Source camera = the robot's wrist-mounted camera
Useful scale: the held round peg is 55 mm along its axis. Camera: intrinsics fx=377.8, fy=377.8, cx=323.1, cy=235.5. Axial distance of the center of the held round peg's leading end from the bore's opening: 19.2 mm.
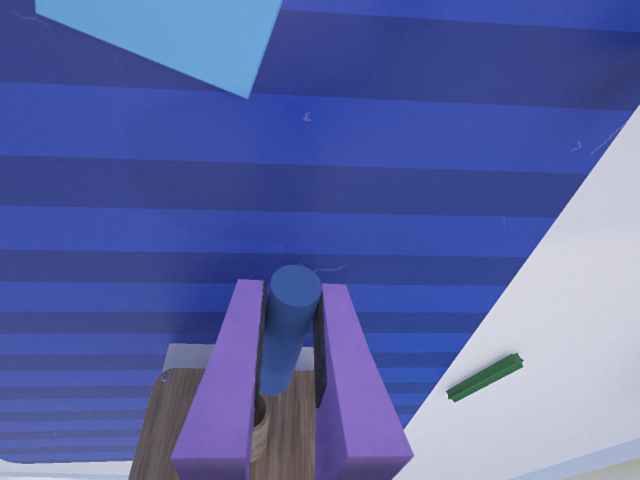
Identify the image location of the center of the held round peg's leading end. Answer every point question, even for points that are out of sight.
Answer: (272, 376)

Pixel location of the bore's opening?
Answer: (247, 409)

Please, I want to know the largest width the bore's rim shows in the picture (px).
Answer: 39 px

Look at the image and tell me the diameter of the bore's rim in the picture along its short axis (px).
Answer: 36 px

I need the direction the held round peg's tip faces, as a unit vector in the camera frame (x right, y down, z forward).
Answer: [-0.21, 0.70, 0.69]

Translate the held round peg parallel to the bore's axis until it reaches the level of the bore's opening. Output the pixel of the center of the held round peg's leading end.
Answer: (270, 396)

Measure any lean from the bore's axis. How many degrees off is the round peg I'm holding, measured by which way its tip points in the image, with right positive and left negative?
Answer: -4°

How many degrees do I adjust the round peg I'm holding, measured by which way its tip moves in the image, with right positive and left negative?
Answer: 4°

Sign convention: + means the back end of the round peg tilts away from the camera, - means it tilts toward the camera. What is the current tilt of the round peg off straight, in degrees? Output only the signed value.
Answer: +2

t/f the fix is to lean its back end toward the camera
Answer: true

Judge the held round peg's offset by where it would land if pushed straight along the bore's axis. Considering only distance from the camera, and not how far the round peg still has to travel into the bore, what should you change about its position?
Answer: Move it closer to the camera

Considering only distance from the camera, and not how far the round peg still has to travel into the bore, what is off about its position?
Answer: It is too far from the camera

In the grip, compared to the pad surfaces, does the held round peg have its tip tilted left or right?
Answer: Left

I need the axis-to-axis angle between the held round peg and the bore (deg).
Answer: 5°
